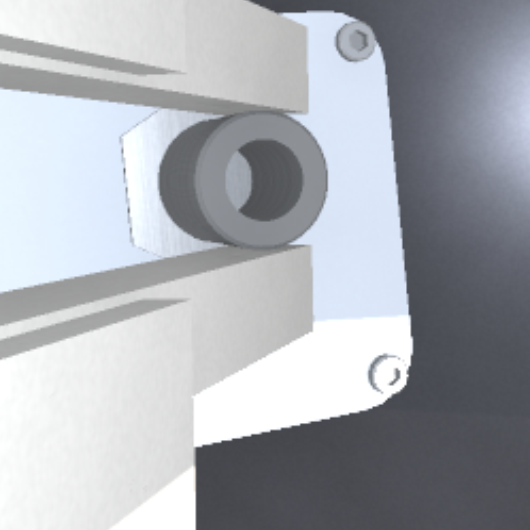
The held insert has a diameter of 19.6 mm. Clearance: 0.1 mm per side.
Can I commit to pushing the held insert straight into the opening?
Yes. It's lined up and straight, so push it straight in.
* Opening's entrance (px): (218, 180)
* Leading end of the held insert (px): (218, 180)
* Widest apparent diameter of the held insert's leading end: 122 px
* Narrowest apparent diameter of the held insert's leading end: 117 px
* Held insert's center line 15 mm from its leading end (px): (247, 180)
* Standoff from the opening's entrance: 0.3 mm
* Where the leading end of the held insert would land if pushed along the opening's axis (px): (218, 180)
